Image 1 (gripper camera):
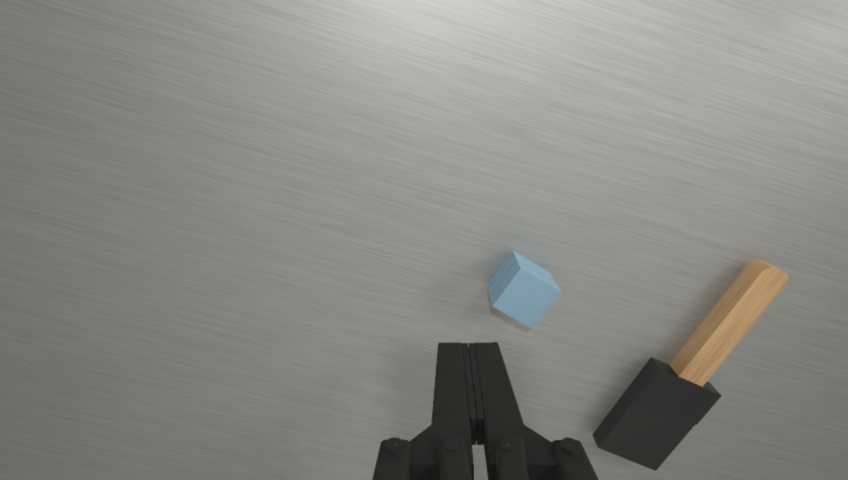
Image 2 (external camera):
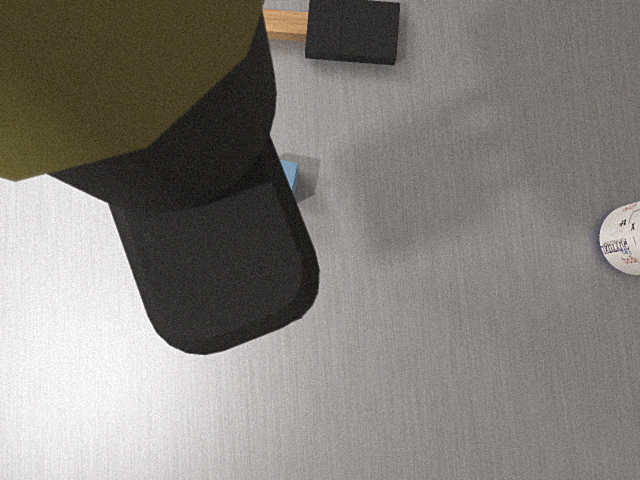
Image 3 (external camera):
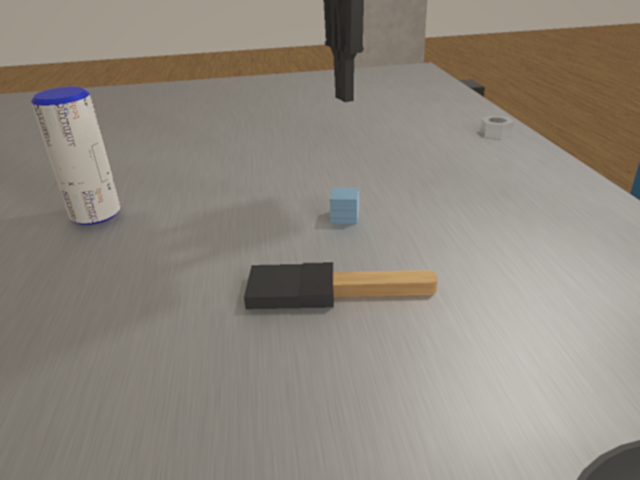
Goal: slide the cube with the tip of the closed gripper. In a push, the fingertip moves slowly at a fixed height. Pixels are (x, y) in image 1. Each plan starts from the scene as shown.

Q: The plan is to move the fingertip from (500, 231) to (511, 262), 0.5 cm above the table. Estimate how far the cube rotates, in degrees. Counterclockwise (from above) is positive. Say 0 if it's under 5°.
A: -6

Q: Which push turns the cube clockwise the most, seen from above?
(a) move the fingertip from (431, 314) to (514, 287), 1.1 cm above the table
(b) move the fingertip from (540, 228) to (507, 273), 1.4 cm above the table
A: (a)

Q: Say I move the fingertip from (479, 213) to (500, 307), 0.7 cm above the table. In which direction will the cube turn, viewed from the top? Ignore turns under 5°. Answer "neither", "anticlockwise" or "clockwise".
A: anticlockwise

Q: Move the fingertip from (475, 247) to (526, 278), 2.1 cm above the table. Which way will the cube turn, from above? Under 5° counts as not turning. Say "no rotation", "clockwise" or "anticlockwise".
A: clockwise

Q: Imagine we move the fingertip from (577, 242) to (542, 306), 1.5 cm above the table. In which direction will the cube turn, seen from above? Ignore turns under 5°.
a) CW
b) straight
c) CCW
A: a
